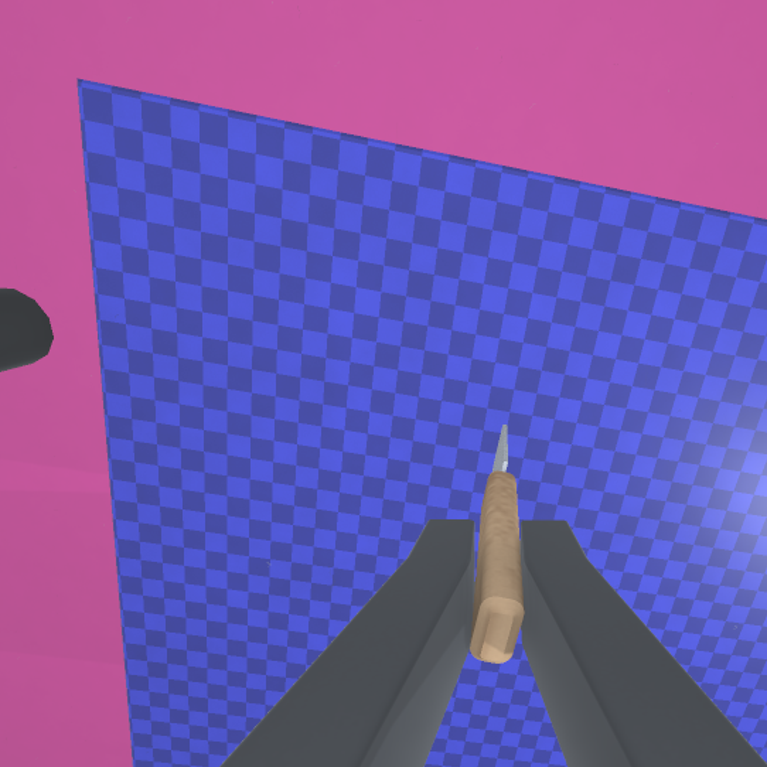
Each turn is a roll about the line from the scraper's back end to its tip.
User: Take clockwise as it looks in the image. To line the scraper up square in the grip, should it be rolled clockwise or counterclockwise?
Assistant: Counterclockwise
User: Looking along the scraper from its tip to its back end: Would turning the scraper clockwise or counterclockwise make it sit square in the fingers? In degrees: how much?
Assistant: Clockwise, 12°
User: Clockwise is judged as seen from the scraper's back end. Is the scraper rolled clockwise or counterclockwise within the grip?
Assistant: Clockwise
